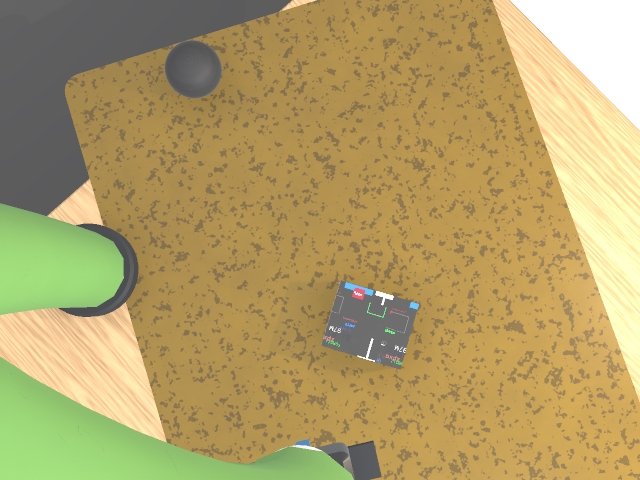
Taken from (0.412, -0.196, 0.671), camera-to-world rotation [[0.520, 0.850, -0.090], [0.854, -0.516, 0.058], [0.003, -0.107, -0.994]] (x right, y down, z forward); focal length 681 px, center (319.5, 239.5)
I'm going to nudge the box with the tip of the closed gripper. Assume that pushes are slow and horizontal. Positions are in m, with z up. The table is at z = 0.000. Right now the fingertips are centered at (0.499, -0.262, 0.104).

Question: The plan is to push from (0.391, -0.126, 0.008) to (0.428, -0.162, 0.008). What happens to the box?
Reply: It slides, and turns counterclockwise by about 20° (seen from above).
